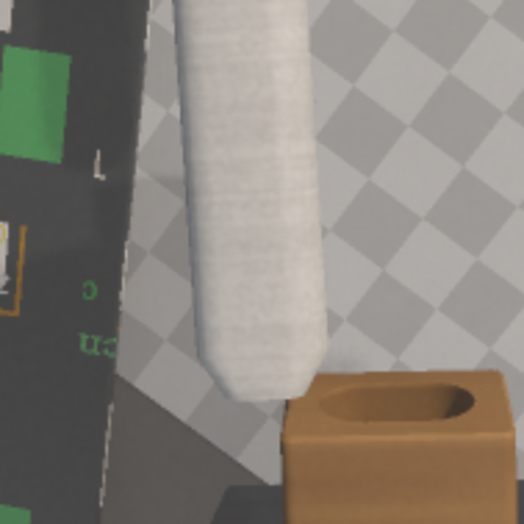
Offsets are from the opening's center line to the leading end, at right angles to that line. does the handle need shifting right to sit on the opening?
yes

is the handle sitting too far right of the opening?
no

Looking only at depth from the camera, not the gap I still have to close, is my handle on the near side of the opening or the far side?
It's on the near side.

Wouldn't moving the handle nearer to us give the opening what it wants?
No

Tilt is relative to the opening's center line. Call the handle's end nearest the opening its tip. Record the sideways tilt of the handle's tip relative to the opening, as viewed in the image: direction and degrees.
Right, 2°

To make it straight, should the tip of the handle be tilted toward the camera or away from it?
The tip should be tilted 11° away from the camera.

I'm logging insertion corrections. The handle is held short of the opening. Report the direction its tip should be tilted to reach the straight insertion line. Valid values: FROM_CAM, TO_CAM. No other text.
FROM_CAM

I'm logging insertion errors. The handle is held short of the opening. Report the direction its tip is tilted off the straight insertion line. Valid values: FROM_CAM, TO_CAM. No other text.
TO_CAM
